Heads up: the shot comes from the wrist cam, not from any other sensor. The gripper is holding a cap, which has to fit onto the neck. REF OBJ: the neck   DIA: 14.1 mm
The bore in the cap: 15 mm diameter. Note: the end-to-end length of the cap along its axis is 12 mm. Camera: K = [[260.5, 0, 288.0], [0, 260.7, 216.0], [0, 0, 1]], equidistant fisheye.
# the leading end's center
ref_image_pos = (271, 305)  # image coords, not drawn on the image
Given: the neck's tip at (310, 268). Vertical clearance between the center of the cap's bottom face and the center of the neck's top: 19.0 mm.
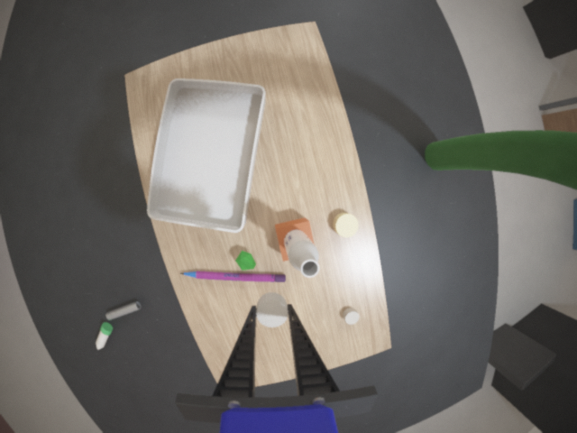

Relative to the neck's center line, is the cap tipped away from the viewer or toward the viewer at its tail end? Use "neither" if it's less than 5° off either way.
neither

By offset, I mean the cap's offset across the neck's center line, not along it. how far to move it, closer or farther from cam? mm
closer, 13.2 mm

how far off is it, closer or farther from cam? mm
farther, 13.2 mm
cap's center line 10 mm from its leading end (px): (272, 312)
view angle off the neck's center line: 20°
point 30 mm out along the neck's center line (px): (317, 283)
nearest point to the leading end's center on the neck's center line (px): (314, 277)
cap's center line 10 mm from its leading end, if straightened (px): (272, 312)
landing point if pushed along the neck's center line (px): (271, 294)
